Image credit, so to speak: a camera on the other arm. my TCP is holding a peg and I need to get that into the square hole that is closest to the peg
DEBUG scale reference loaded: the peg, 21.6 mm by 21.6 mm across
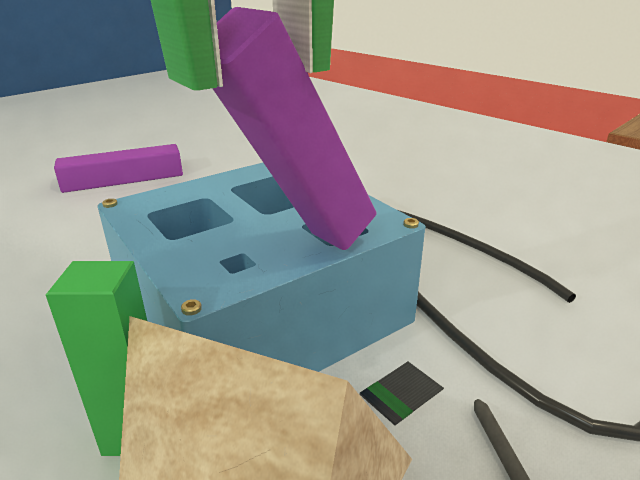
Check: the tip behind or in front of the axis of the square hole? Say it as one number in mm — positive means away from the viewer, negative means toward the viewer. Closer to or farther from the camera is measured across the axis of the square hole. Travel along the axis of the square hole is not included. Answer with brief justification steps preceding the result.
Tip at (344, 223), square hole at (335, 228)
Gap along the axis ≈ 8.9 mm
Pushed straight in, it lands at (343, 241)
Its miss has a component of 13.0 px toward the viewer
Scale that way ≈ 1.15 px/mm
Offset = 13.0 / 1.15 = 11.3 mm
Answer: -11.3

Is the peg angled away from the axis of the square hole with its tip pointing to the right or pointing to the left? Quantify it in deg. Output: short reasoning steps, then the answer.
Tip at (344, 223)
50 mm back along its center line: (292, 136)
If it were straight, that would be at (346, 101)
The difference has a component of 51.8 px to the left
At about 2.87 px/mm, that's 51.8 / 2.87 = 18.0 mm
Its upper end leans asin(18.0 / 50) = 21° that way, so its tip points to the right
Answer: Right, 21 degrees

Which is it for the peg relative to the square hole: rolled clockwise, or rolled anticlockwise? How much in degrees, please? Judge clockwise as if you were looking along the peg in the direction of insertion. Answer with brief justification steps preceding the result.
Across its tip, its midline runs from (328, 241) to (358, 205)
Matched to the square hole, that would run from (327, 239) to (360, 207)
So it's rolled about 7° anticlockwise
Answer: Anticlockwise, 7 degrees

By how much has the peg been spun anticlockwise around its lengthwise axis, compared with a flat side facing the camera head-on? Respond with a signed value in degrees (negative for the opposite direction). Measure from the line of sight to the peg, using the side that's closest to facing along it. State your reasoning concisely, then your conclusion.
Across its tip, its midline runs from (328, 241) to (358, 205)
Square to the camera, that would run from (323, 235) to (364, 211)
So it's rolled about 25° anticlockwise
Answer: 25

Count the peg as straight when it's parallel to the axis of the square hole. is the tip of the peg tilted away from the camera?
yes

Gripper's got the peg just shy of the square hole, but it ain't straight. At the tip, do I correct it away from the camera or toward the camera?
Toward

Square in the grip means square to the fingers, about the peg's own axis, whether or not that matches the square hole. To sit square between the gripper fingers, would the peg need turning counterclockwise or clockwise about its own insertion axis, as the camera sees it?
Clockwise

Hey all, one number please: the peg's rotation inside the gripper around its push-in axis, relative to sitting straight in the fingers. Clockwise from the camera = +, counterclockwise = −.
-9°
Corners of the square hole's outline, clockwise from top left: (299, 226), (340, 212), (371, 231), (329, 247)
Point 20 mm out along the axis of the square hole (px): (335, 187)
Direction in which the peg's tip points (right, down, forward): [0.38, 0.57, 0.73]
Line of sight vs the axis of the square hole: 61 degrees
